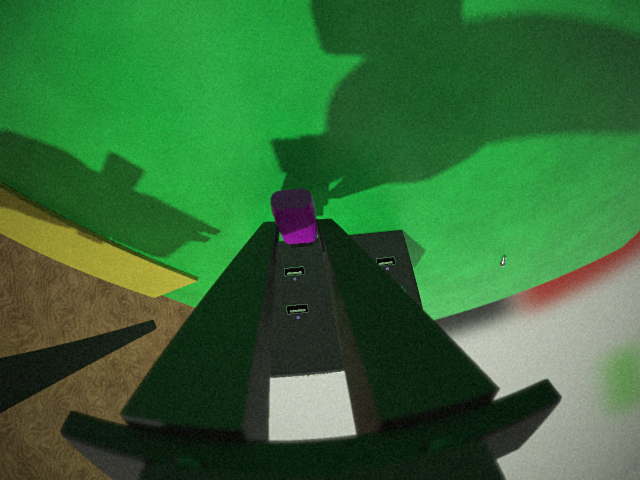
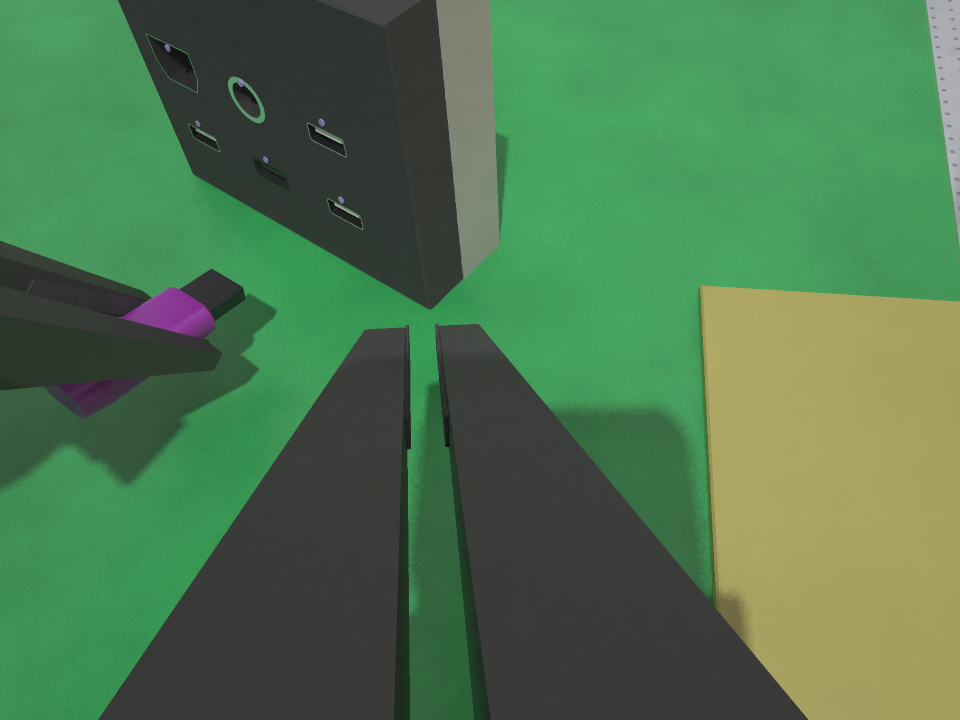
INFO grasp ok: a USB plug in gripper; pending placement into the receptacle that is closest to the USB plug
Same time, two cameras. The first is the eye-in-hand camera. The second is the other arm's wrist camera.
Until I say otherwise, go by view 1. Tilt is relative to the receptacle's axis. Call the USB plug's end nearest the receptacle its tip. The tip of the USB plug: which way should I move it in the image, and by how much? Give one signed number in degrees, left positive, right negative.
3°

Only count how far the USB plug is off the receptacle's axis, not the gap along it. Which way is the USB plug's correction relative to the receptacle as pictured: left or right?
Left

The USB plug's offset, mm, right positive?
7.0 mm

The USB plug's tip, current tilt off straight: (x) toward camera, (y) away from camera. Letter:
y

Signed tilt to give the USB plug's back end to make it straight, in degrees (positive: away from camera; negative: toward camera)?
+9°
